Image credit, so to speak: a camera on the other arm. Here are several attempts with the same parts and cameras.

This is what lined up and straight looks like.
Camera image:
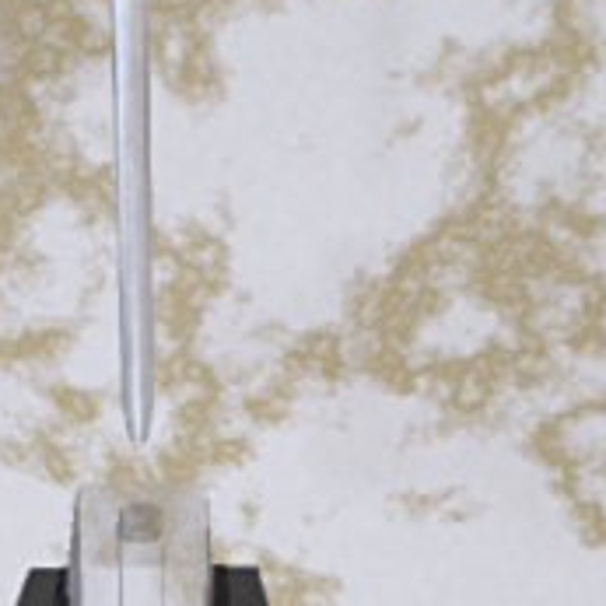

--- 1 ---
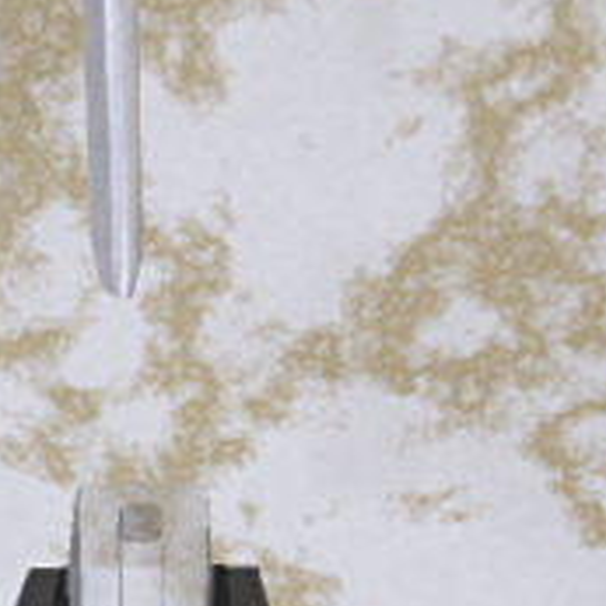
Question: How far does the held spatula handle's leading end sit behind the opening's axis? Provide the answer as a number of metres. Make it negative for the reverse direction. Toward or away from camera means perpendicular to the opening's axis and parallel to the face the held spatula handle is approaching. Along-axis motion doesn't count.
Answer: 0.000
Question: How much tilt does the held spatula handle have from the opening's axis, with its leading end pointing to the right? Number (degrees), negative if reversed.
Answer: 0
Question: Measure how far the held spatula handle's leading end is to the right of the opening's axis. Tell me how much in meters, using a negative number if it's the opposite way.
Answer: -0.002
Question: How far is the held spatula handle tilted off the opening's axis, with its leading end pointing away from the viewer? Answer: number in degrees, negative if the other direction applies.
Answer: 0

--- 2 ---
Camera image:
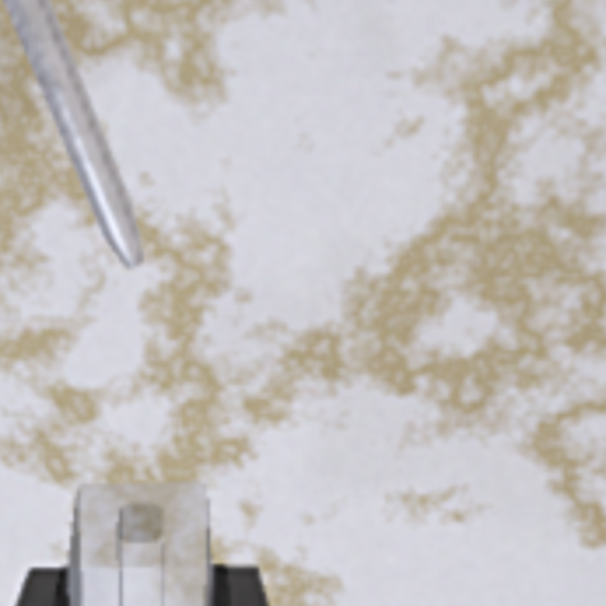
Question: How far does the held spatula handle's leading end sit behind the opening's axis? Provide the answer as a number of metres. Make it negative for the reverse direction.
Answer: 0.000
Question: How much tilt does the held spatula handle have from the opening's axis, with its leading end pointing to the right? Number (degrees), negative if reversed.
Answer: 20
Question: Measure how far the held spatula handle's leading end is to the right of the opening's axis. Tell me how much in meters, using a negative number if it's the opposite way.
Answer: 0.000
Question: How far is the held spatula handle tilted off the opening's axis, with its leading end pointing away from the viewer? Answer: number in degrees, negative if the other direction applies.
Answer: 6

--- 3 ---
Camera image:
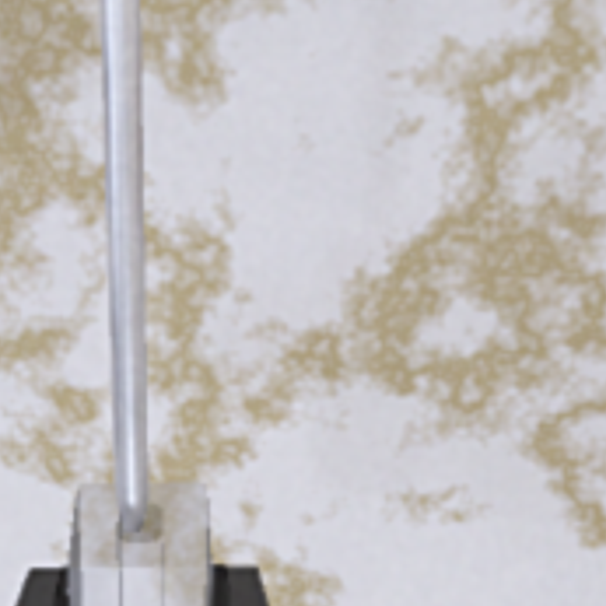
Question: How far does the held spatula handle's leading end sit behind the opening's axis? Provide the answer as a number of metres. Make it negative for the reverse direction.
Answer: -0.002
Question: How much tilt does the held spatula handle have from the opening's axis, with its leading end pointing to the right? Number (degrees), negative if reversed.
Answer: 0
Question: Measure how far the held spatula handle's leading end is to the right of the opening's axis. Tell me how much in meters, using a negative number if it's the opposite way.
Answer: -0.001
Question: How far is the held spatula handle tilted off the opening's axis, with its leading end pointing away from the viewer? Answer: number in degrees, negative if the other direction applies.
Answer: 1

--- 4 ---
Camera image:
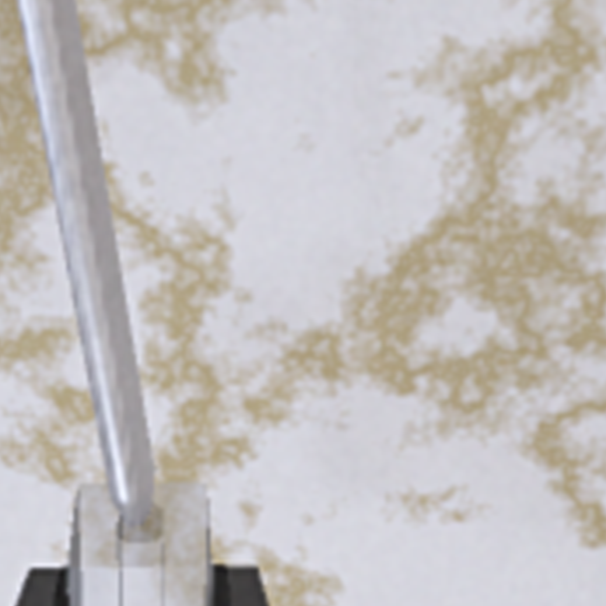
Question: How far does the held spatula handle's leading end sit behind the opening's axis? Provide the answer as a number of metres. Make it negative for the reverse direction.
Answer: -0.002
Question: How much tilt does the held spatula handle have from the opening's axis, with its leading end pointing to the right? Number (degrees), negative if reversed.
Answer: 8
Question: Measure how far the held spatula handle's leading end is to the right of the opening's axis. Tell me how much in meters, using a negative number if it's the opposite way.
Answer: 0.000
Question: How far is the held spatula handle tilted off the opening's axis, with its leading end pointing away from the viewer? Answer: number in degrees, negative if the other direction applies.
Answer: 0

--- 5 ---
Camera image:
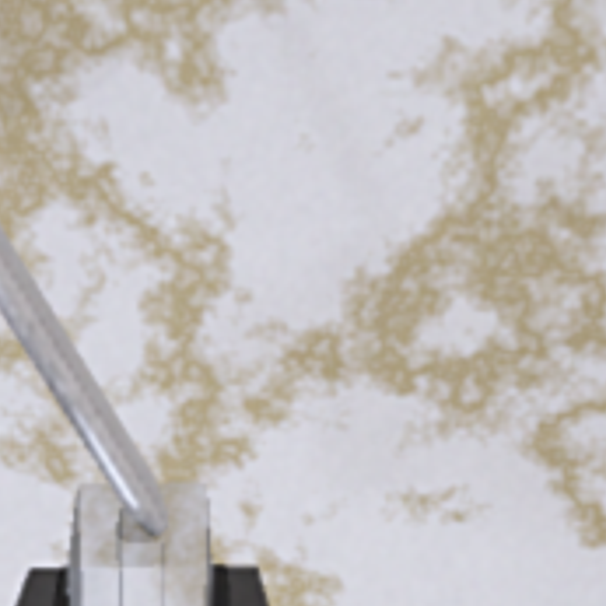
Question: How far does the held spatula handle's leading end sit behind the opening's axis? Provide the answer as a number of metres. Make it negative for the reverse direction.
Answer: -0.002
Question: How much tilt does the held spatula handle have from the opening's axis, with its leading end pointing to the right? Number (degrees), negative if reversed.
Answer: 29
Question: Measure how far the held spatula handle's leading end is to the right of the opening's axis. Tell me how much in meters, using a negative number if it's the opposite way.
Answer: 0.002
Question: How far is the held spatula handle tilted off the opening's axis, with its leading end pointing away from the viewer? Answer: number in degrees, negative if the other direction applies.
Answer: -2

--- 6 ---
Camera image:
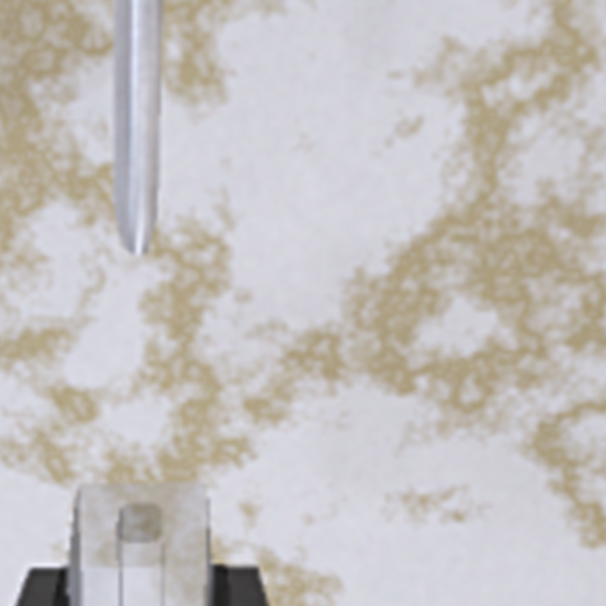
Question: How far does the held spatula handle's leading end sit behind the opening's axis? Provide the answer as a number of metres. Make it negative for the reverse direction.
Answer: 0.009
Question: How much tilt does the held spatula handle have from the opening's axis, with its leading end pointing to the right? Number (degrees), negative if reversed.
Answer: -2
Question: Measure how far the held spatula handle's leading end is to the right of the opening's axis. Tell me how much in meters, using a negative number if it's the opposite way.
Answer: 0.000
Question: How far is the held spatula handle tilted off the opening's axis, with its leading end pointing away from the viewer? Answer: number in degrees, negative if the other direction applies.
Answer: 0

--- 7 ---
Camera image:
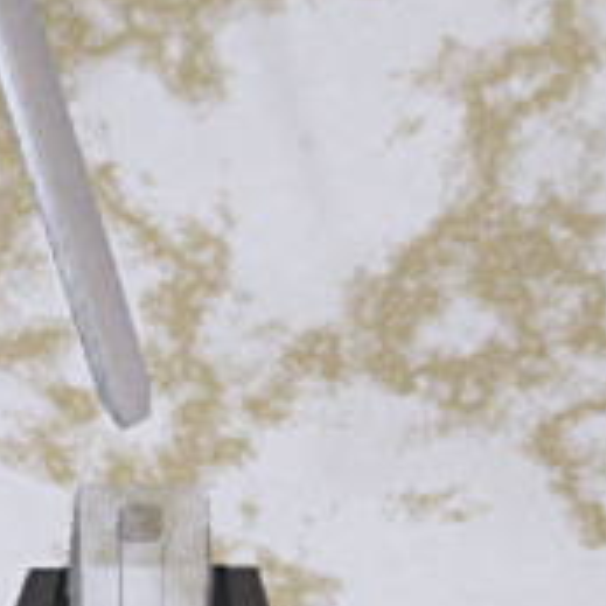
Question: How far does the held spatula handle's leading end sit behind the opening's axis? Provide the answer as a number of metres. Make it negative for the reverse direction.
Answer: 0.026
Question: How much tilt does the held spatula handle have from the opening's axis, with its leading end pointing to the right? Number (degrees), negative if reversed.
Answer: 16
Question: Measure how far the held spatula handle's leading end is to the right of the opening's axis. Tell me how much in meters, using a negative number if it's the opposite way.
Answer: 0.000
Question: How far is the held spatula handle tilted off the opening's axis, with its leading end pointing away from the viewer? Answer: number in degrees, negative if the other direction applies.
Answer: -9
